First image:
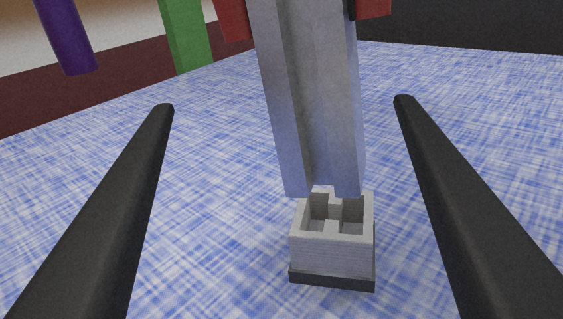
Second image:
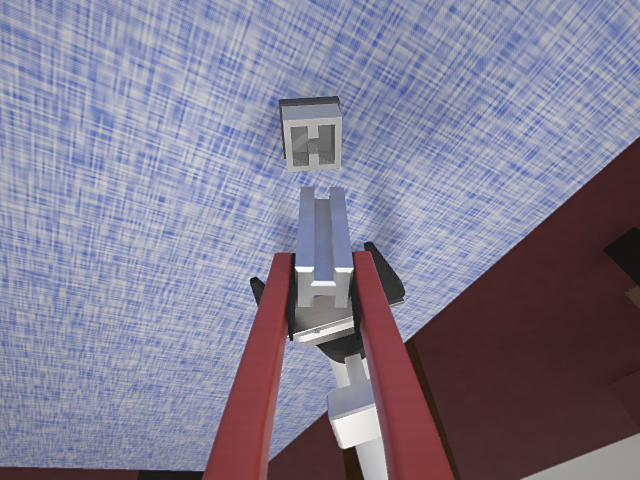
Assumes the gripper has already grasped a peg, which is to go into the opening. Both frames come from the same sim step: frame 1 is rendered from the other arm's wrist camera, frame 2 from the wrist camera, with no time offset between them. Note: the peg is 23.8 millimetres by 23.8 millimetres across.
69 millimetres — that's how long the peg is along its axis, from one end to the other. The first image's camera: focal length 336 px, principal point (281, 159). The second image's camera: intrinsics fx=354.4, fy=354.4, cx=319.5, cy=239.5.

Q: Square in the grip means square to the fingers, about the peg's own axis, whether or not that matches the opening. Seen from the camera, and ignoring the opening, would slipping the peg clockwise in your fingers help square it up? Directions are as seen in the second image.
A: No

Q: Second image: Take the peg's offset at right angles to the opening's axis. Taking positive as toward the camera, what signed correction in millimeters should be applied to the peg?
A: +19.9 mm

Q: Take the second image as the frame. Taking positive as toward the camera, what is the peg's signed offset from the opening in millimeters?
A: -19.9 mm

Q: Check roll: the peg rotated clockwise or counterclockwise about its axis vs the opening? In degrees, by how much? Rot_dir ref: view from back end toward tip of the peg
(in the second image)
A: 3° clockwise

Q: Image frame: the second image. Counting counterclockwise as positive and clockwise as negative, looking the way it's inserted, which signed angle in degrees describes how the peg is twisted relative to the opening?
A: -3°

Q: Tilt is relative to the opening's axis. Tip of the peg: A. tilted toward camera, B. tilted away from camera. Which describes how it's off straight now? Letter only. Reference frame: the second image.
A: B

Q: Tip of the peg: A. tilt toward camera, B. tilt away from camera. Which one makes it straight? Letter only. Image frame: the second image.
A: A

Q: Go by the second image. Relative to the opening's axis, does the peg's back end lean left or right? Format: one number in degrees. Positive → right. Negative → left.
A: -5

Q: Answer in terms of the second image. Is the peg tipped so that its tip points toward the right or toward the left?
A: Its tip points toward the right.
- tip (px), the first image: (328, 180)
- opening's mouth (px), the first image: (333, 211)
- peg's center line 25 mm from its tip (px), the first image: (319, 111)
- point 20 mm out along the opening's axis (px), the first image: (332, 174)
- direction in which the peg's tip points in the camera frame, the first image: [0.18, 0.89, 0.42]
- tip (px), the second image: (321, 203)
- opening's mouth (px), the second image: (313, 146)
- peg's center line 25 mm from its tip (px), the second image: (322, 229)
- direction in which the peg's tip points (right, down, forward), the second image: [-0.01, -0.61, 0.79]
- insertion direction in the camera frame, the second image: [-0.11, -0.68, 0.73]
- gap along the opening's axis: 31.1 mm
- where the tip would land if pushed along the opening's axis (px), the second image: (316, 174)
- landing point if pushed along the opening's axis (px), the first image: (331, 245)
